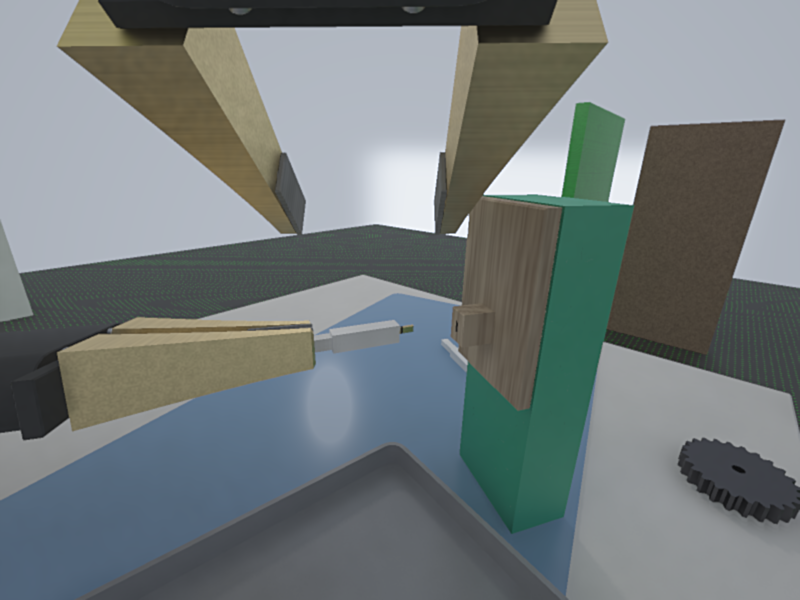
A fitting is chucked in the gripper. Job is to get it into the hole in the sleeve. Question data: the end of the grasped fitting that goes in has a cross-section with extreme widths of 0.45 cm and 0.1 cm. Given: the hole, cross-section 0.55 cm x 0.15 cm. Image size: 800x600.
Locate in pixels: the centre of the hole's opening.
(456, 326)

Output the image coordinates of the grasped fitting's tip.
(413, 328)

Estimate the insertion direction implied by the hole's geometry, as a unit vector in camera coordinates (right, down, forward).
[0.95, -0.09, 0.30]

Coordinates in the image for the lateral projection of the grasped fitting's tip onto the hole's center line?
(439, 328)

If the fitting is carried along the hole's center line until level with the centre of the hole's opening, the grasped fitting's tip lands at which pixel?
(427, 326)

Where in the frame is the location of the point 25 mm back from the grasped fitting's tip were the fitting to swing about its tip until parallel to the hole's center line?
(368, 334)

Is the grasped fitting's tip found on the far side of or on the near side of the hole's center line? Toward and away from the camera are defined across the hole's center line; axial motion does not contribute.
far side

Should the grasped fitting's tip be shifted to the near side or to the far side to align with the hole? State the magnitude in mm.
35.6 mm to the near side

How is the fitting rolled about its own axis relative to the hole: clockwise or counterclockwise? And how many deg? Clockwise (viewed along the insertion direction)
Unclear from this view: probably between 27.0° clockwise and 26.0° counterclockwise. I'd look again from closer, or from another side.

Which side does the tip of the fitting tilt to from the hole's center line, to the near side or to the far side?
far side

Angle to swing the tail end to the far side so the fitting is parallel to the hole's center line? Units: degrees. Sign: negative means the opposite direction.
4.2

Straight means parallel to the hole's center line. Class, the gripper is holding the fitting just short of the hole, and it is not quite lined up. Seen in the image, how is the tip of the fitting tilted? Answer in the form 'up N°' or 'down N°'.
up 1.8°

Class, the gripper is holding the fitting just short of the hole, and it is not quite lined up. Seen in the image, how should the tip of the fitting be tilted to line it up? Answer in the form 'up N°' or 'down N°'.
down 1.8°

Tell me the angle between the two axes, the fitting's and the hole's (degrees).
4.5
